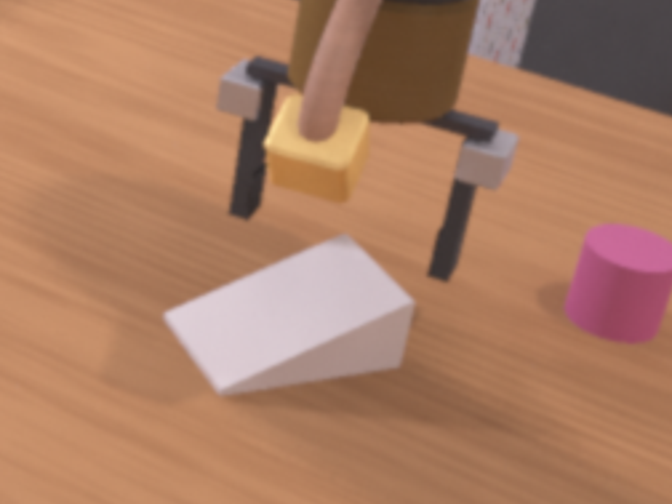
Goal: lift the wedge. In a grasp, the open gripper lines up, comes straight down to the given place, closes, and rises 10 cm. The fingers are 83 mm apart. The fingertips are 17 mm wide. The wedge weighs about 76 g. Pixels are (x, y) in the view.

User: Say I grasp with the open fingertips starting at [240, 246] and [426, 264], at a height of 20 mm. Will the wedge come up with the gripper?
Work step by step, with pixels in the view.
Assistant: Way in: clear.
The fingers overlap it by 12 mm from their tips.
They meet a corner or a slope.
That's too steep for friction to hold.
Answer: No.
